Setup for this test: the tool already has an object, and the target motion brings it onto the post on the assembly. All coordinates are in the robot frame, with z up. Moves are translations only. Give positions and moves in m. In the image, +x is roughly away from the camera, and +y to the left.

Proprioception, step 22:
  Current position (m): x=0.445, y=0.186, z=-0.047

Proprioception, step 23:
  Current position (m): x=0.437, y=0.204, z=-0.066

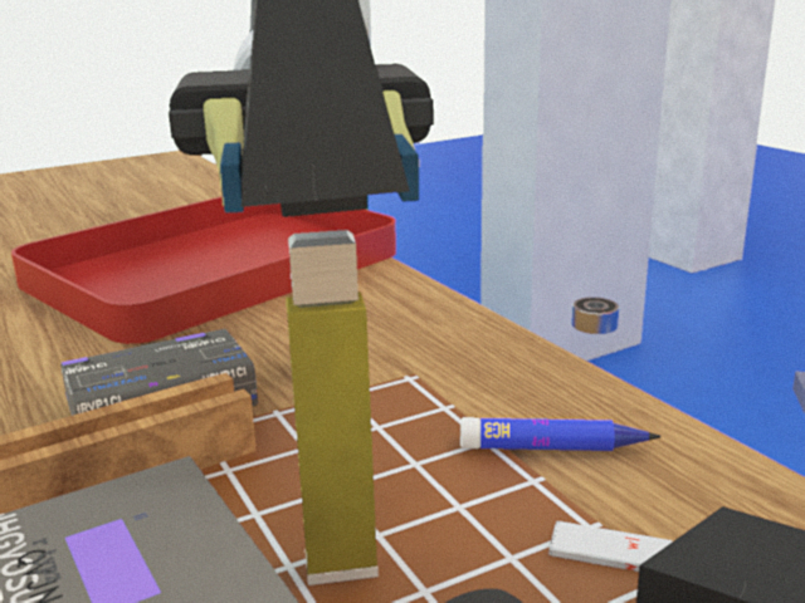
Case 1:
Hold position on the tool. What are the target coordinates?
x=0.437, y=0.204, z=-0.066

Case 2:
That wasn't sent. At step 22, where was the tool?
x=0.445, y=0.186, z=-0.047
